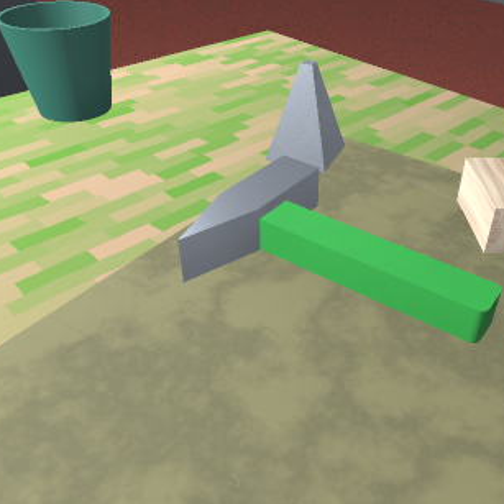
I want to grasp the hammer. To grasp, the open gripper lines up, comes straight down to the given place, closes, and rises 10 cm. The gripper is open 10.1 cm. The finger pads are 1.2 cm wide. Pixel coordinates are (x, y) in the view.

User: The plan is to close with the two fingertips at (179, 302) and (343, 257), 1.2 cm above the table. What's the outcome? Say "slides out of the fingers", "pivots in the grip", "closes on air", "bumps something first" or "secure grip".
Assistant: bumps something first
